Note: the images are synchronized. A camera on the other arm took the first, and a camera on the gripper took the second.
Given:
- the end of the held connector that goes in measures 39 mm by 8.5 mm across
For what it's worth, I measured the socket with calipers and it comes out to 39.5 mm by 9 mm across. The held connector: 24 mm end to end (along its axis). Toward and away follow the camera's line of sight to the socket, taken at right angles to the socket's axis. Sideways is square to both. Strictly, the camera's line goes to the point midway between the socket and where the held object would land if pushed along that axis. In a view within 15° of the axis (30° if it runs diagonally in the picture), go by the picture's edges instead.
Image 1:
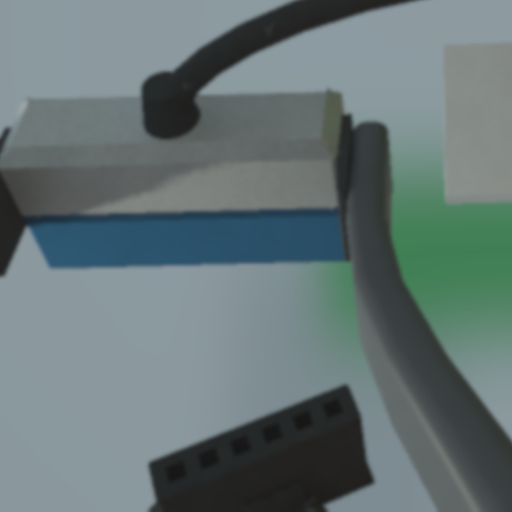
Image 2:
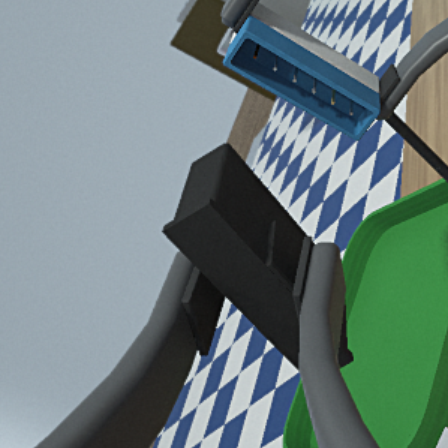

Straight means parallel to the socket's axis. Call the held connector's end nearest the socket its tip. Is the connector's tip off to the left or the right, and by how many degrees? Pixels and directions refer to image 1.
The right, 2.1°
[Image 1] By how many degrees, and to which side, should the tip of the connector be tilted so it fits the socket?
2.1° to the left
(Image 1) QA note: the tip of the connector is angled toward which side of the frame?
Right
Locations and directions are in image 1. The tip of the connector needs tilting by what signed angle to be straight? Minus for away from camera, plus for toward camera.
+4.5°
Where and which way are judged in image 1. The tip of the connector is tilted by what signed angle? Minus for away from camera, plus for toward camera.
-4.5°
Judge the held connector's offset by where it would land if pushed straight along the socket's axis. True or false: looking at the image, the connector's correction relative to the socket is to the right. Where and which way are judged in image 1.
True
